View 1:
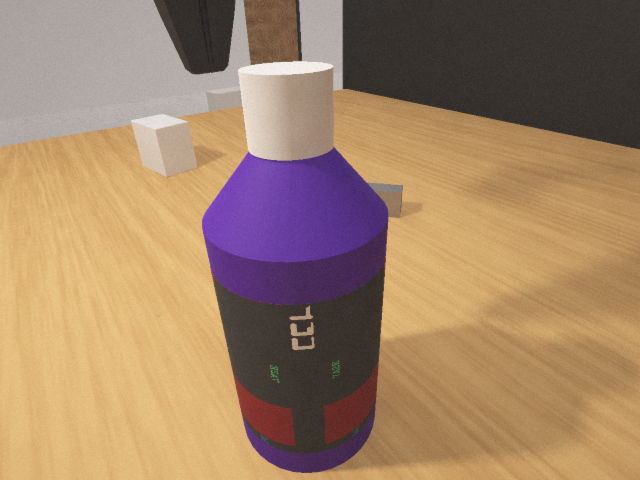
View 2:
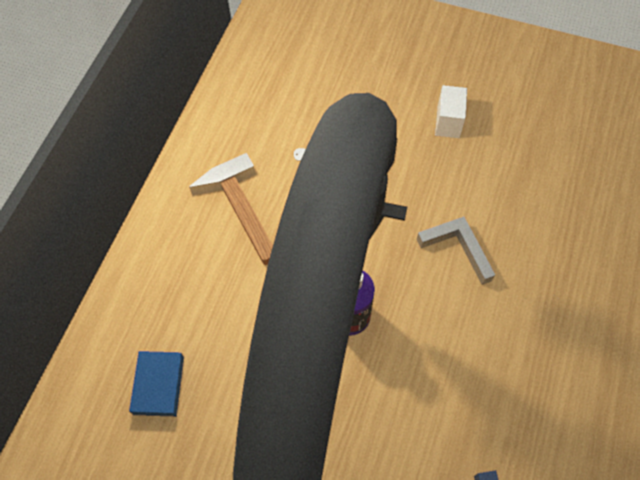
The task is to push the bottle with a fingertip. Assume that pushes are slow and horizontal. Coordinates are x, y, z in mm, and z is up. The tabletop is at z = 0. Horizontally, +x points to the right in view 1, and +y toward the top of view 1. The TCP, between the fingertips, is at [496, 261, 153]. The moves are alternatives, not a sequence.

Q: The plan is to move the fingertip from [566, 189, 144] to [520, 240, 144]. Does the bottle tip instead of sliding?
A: Yes.

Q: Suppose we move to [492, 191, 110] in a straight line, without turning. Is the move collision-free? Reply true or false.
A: true

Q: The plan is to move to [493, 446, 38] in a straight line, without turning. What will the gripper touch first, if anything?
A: Nothing

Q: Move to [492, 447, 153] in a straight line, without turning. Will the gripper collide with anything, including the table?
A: No.
